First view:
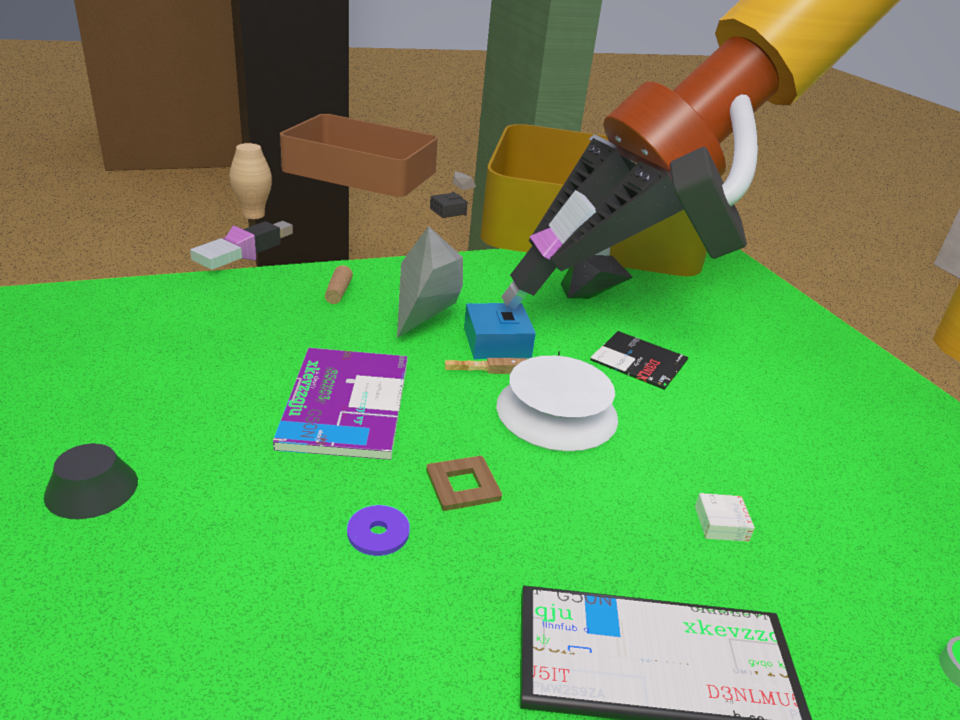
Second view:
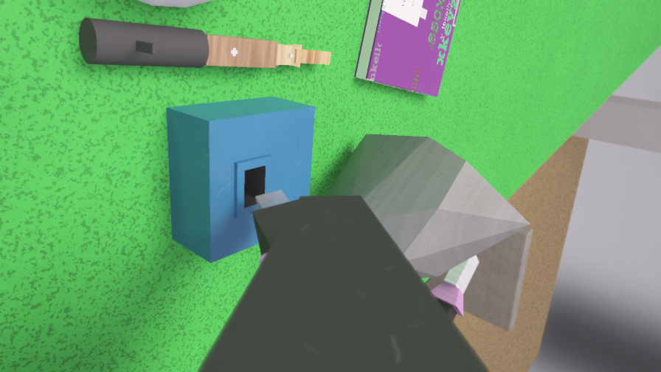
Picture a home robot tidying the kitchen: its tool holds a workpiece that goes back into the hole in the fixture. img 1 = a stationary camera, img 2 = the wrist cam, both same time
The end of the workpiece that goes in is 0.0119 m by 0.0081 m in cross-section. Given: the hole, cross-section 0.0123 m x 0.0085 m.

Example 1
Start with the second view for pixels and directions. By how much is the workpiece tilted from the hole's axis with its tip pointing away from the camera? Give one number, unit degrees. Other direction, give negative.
+27
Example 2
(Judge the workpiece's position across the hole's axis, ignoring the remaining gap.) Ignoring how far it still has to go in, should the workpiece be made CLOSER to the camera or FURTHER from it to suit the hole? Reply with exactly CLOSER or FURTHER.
CLOSER
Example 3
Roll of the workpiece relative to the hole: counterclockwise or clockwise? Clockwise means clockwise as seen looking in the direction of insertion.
Counterclockwise
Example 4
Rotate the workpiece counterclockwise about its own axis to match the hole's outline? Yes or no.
No
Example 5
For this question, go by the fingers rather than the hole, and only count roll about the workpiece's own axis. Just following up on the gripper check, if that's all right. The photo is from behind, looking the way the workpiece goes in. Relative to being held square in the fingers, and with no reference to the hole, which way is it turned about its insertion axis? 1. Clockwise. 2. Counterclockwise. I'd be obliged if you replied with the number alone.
2
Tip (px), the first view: (507, 303)
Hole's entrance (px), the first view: (507, 316)
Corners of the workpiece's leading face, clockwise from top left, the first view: (501, 297), (508, 300), (514, 309), (506, 306)
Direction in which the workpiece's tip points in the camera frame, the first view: [-0.57, 0.71, 0.40]
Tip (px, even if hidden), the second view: (271, 210)
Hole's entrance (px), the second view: (254, 186)
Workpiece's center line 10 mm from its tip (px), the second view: (279, 222)
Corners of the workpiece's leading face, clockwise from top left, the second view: (255, 196), (280, 190), (286, 223), (262, 229)
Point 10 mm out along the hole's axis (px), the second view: (277, 196)
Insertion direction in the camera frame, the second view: [-0.76, -0.28, 0.59]
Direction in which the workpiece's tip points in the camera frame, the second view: [-0.34, -0.32, 0.88]
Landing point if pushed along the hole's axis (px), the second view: (254, 202)
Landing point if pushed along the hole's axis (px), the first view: (506, 312)
